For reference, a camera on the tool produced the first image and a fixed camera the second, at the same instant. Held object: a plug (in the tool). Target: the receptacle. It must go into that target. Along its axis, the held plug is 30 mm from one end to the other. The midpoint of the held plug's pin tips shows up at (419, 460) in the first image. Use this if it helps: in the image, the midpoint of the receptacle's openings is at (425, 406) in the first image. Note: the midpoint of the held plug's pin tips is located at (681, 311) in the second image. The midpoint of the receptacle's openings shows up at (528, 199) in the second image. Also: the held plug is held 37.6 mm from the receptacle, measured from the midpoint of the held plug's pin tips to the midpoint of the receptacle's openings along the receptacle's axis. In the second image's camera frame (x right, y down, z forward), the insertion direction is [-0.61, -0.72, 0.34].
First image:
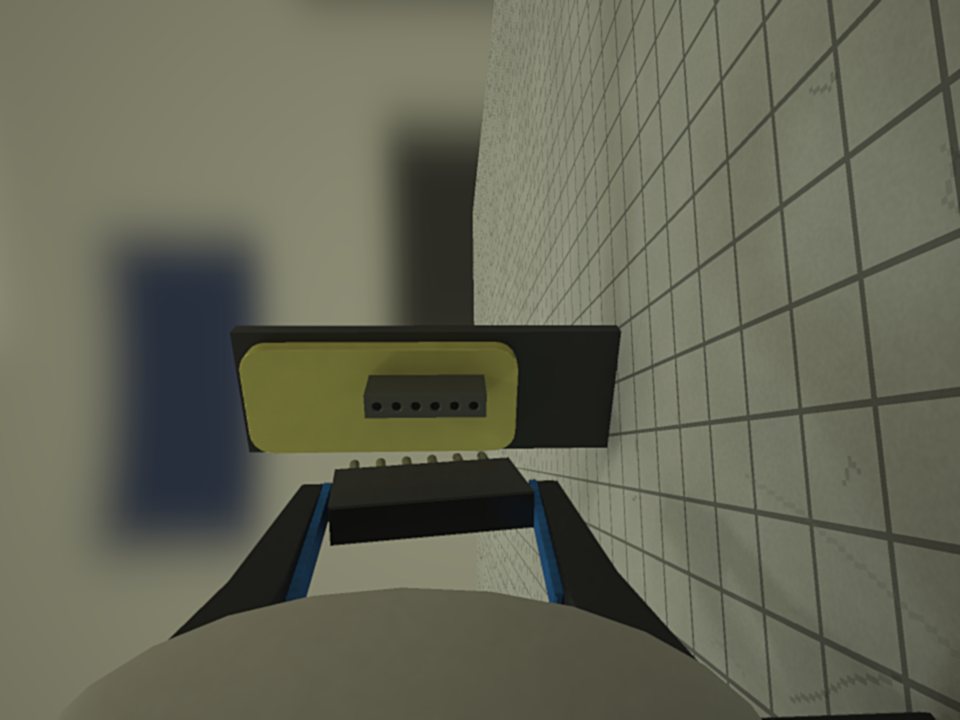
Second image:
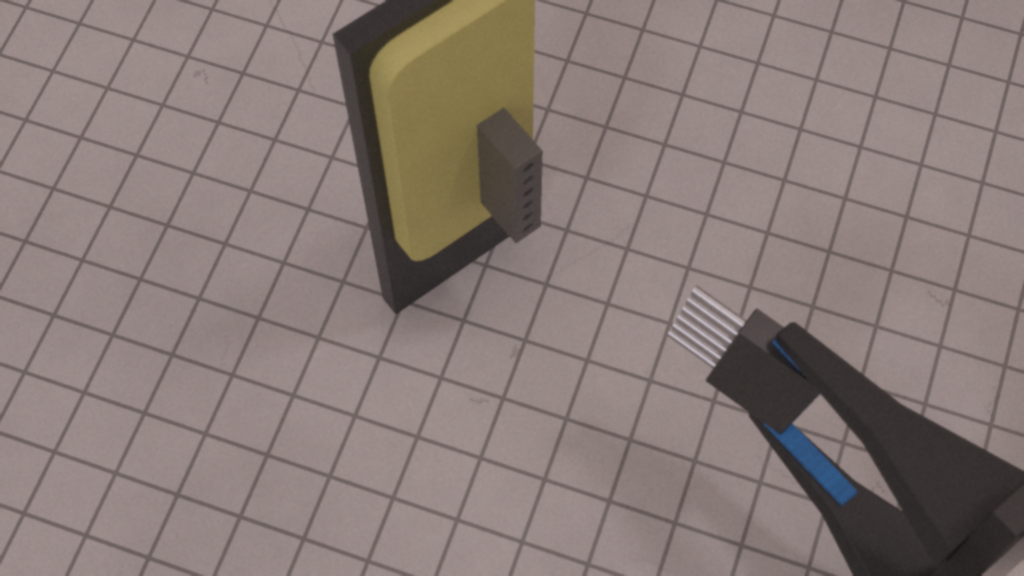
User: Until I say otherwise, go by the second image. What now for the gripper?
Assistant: Tilt the plug's rear end 13° left and 12° closer to the camera, pivoting on its leading end. Shift the plug 7.9 mm left and 2.8 mm closer to the camera. Then slide it straight in.
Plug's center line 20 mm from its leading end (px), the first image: (428, 495)
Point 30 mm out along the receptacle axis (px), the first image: (421, 473)
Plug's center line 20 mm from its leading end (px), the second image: (765, 371)
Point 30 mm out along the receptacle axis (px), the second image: (622, 306)
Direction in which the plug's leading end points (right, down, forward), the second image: [-0.80, -0.58, 0.14]
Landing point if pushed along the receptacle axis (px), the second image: (561, 177)
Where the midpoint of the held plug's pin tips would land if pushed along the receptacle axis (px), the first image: (425, 377)

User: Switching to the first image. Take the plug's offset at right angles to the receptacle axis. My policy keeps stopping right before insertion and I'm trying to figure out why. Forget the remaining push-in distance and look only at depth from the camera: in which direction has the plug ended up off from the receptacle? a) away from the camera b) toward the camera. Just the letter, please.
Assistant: b

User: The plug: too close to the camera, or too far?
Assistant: Too close
